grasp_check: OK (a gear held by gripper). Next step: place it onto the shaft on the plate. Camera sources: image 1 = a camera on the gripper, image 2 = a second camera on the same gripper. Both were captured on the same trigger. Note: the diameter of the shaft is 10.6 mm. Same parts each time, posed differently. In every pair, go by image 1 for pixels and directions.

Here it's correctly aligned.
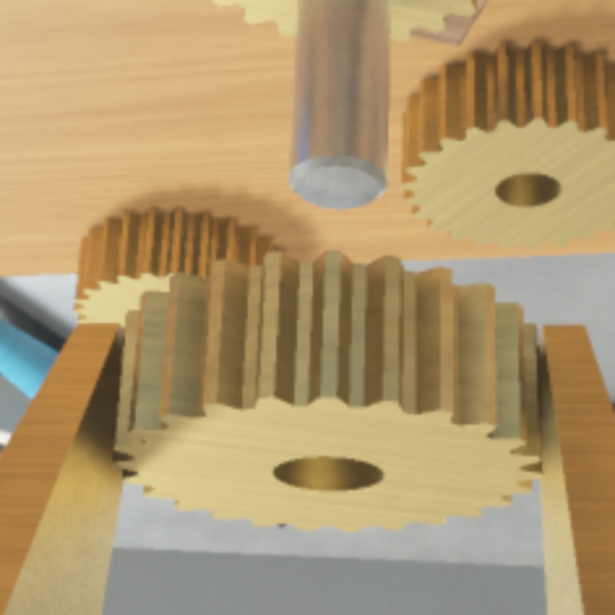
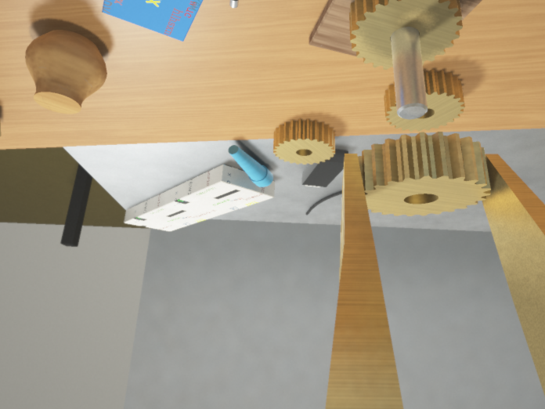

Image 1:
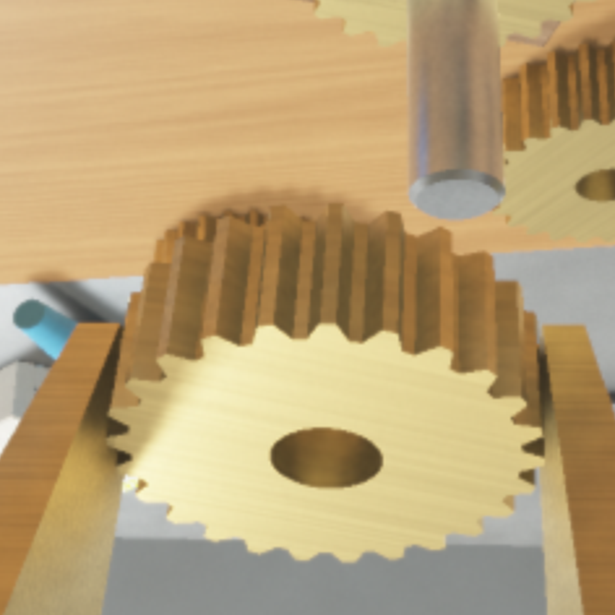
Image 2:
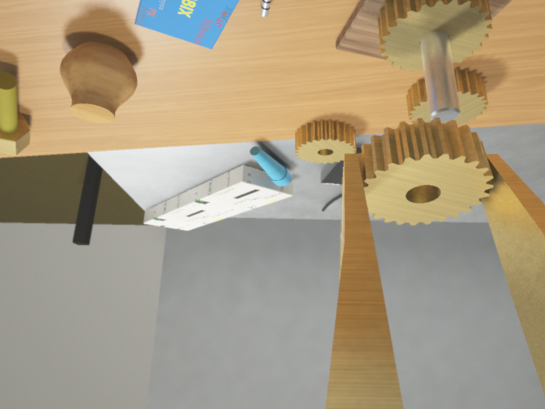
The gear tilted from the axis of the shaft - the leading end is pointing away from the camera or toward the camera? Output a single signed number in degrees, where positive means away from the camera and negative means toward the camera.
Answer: 15
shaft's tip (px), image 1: (456, 200)
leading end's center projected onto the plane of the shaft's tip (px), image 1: (335, 187)

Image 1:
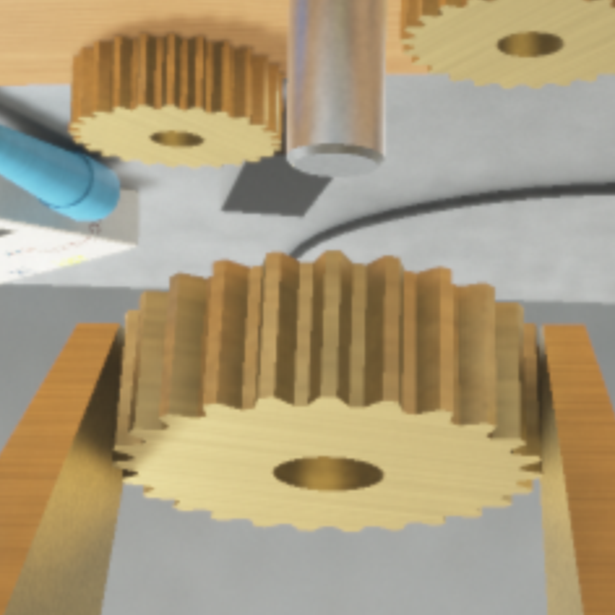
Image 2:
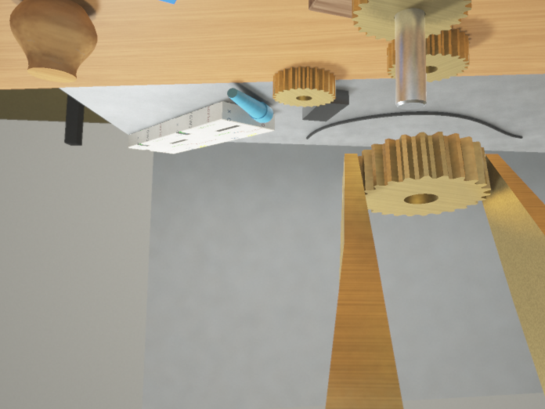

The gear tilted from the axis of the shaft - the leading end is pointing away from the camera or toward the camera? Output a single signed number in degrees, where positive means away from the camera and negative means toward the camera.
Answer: 15
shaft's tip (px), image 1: (335, 165)
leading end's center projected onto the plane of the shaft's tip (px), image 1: (335, 151)

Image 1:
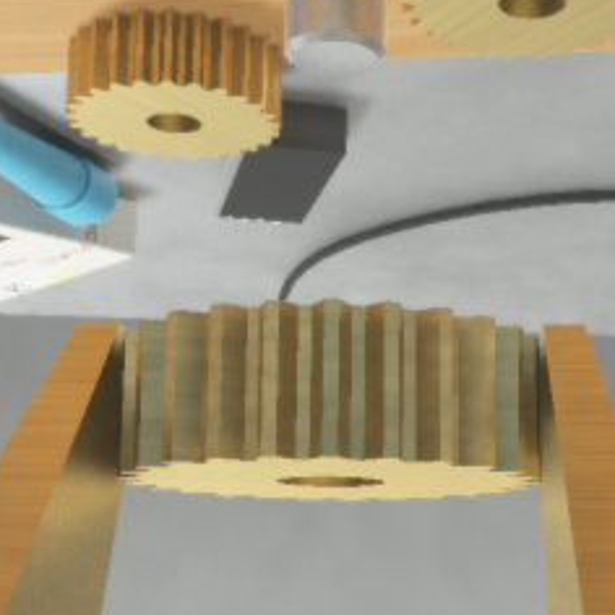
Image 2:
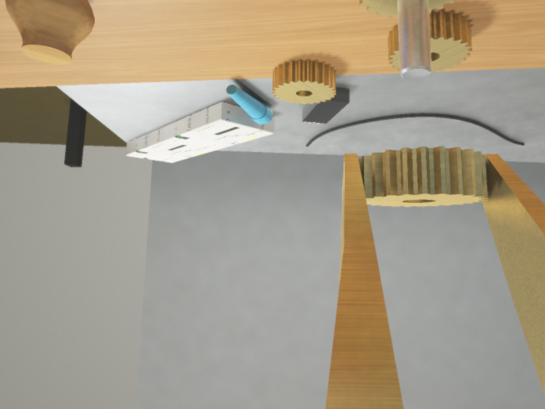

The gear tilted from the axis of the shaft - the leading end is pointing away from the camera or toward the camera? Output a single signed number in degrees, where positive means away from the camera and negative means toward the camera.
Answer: 0
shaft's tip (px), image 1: (335, 59)
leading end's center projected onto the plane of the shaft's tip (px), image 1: (336, 68)
